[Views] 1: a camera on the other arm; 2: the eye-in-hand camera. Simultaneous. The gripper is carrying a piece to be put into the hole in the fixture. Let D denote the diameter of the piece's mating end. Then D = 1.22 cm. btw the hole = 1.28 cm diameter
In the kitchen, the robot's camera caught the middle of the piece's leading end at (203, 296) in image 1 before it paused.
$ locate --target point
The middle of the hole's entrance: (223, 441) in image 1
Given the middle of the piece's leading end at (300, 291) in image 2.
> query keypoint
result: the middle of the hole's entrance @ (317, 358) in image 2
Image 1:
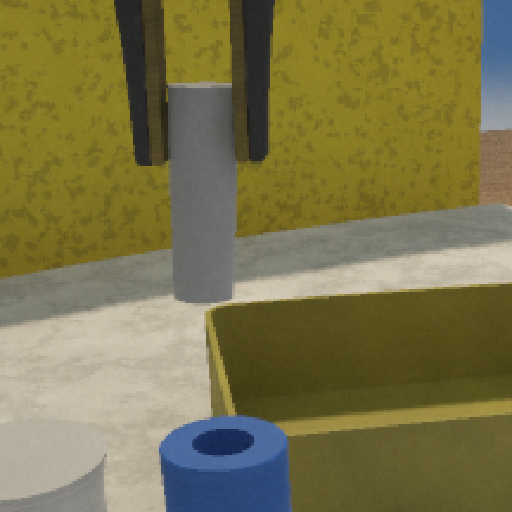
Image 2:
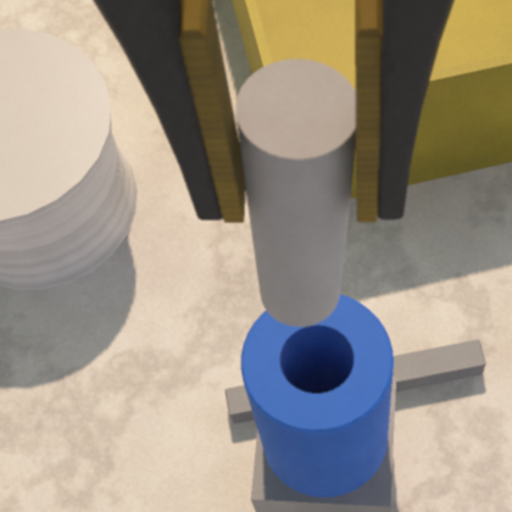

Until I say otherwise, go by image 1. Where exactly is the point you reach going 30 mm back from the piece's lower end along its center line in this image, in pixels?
(203, 138)
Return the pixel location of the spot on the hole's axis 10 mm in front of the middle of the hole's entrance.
(219, 396)
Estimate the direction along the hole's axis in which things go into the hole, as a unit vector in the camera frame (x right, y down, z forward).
[0.01, 0.89, 0.46]
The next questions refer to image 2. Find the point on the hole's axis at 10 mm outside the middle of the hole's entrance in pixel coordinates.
(314, 335)
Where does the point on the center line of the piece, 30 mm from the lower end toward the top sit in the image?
(298, 163)
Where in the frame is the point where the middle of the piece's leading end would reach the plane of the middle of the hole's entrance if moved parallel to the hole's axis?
(310, 376)
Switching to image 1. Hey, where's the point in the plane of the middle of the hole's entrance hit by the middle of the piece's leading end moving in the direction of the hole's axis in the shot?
(215, 448)
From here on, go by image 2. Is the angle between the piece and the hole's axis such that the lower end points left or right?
left
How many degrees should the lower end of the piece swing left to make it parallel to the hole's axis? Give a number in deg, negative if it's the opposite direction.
-3.1
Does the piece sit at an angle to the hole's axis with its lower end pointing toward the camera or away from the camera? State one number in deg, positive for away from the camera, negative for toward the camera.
-1.6
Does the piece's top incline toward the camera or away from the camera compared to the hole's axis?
away
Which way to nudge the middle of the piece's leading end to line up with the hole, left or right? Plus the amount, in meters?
right, 0.0014 m
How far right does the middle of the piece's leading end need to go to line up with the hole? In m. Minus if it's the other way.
+0.0014
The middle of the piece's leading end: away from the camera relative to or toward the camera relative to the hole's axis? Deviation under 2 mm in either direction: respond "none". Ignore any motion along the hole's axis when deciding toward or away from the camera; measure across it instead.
toward
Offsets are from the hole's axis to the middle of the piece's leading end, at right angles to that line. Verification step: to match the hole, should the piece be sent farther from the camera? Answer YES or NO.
YES
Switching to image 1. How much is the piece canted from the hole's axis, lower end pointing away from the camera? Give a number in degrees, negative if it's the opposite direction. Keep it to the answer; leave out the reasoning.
-1.4
